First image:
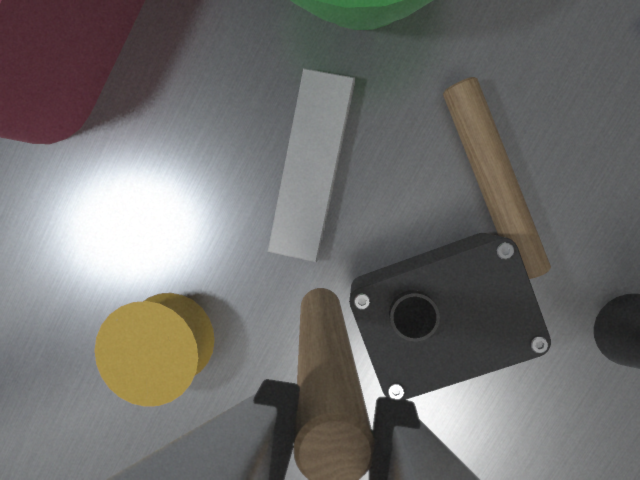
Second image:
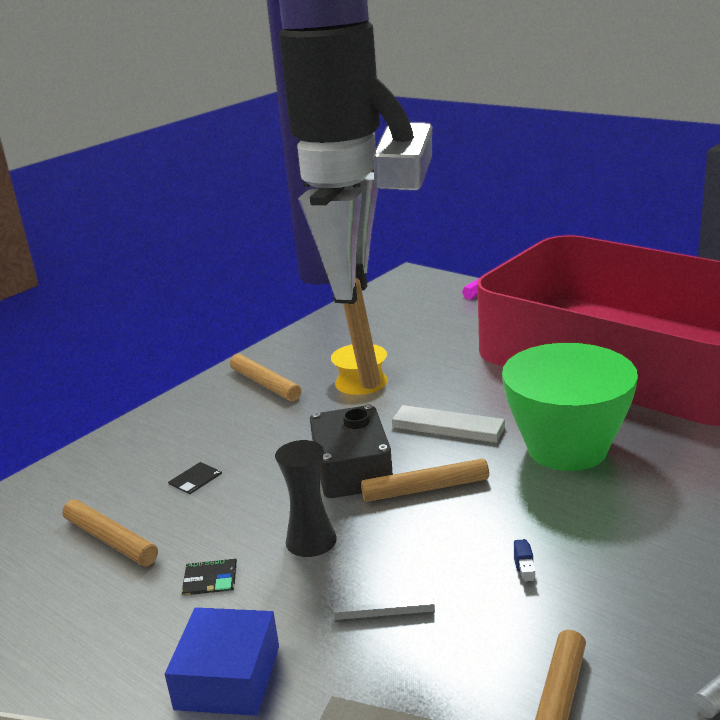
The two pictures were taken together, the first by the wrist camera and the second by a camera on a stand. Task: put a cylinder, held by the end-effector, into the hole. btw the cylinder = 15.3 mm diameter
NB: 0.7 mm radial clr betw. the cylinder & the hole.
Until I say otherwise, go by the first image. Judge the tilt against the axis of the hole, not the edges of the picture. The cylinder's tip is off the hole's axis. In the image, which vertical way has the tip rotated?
Up

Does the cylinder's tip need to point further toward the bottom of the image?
Yes

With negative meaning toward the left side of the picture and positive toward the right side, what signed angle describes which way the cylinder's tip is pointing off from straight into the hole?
-7°

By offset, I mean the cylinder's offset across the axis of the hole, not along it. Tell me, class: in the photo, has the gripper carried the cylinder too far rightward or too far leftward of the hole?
It has carried it too far leftward.

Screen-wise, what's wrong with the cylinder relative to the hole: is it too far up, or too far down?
It's too far up on the screen.
